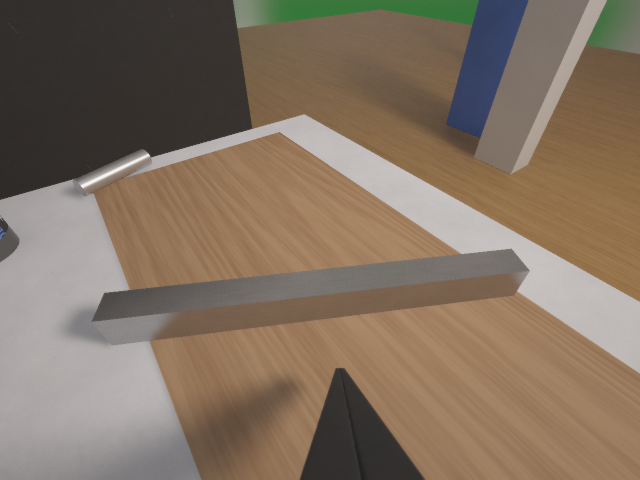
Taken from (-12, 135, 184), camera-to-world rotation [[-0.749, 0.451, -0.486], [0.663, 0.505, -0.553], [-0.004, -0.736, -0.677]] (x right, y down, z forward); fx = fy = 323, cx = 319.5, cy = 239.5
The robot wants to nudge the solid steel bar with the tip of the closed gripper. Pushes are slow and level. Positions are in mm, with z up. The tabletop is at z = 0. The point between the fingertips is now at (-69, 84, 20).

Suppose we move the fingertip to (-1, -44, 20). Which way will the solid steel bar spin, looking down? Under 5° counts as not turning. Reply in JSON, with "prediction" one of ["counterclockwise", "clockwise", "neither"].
{"prediction": "clockwise"}
